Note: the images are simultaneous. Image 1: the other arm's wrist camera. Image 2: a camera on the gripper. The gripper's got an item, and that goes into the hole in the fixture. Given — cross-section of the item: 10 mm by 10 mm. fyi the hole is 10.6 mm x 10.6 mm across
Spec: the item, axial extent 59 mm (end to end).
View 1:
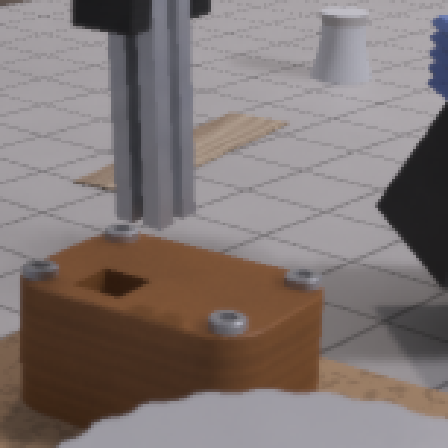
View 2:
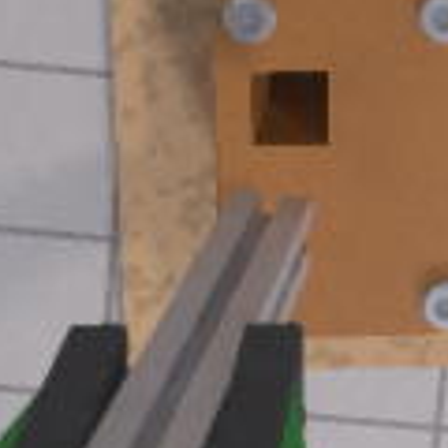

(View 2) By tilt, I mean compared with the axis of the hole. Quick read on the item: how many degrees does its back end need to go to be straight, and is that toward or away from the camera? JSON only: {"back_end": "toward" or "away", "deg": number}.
{"back_end": "toward", "deg": 2}
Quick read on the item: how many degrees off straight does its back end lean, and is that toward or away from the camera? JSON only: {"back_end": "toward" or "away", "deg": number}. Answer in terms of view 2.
{"back_end": "away", "deg": 2}
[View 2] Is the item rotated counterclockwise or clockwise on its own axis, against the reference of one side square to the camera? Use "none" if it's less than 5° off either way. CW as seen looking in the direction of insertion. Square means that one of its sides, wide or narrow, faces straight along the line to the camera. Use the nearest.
Counterclockwise
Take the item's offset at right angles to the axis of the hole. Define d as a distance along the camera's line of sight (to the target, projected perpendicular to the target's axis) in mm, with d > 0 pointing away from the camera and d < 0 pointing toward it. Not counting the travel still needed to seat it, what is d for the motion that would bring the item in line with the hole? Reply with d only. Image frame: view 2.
-10.1
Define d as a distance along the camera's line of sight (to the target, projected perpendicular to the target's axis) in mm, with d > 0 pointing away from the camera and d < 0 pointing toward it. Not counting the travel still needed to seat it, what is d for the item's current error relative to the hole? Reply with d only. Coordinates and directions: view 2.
10.1
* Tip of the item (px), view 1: [156, 215]
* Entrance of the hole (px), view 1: [112, 282]
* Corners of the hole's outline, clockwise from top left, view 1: [72, 284], [106, 268], [151, 281], [118, 297]
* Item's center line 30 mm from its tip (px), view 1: [150, 53]
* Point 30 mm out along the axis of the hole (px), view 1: [114, 126]
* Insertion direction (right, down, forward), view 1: [0.01, 0.95, 0.33]
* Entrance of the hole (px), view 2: [289, 109]
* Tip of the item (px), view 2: [270, 230]
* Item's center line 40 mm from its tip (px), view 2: [188, 401]
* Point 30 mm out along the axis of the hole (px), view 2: [263, 201]
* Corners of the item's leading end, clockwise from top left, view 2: [233, 189], [312, 197], [307, 270], [230, 262]
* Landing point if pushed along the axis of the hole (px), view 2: [284, 180]
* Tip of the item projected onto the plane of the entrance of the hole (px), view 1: [154, 296]
